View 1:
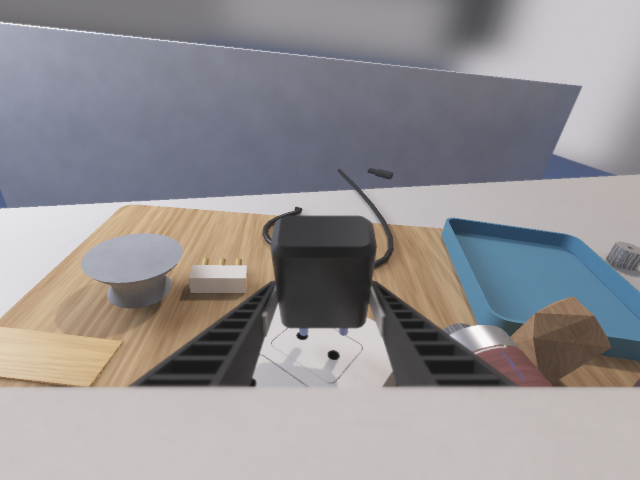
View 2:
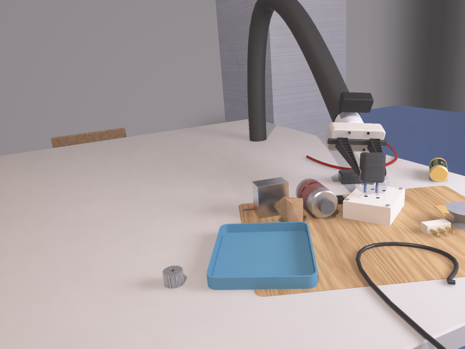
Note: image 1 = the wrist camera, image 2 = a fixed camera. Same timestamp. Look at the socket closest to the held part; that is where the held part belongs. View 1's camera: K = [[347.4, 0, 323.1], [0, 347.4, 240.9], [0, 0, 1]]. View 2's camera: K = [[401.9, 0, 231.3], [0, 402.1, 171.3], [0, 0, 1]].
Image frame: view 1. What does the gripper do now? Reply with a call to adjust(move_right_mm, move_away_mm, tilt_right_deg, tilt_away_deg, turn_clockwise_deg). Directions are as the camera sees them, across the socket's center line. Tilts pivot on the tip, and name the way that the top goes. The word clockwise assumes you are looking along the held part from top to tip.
adjust(-2.0, -1.1, 5, 14, 36)
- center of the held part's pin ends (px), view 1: (323, 332)
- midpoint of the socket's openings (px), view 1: (317, 345)
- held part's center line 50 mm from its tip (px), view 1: (323, 260)
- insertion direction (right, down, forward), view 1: [-0.11, 0.86, 0.50]
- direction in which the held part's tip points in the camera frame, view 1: [0.00, 0.73, 0.68]
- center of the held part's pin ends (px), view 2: (370, 192)
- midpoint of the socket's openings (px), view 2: (371, 197)
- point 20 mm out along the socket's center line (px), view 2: (372, 185)
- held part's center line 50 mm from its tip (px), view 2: (372, 161)
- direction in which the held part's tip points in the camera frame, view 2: [-0.03, 1.00, 0.07]
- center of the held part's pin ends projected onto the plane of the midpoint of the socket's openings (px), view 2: (370, 197)
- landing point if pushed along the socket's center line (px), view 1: (321, 344)
